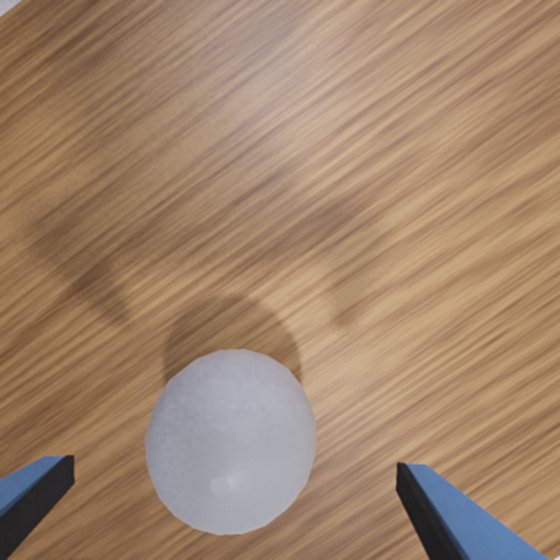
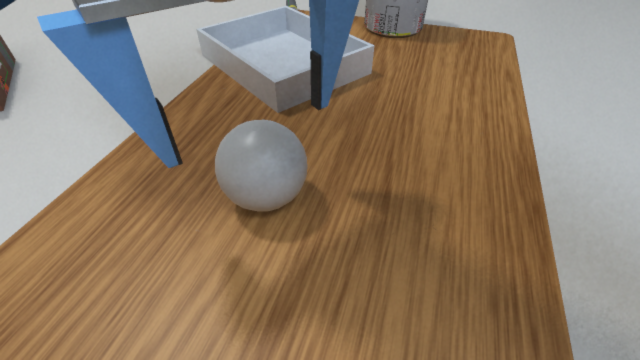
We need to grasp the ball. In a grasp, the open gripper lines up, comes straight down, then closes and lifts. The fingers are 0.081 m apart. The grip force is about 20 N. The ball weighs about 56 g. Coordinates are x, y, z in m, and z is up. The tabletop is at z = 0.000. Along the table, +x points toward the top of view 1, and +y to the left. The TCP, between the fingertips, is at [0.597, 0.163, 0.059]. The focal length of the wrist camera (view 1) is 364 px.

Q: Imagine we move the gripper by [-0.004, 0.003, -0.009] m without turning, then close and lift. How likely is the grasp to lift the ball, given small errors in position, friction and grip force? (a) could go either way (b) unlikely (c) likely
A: b

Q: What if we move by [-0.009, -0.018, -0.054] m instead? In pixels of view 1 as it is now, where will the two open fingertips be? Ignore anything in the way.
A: [195, 410] and [396, 414]

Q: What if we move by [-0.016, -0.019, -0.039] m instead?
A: [189, 448] and [412, 452]
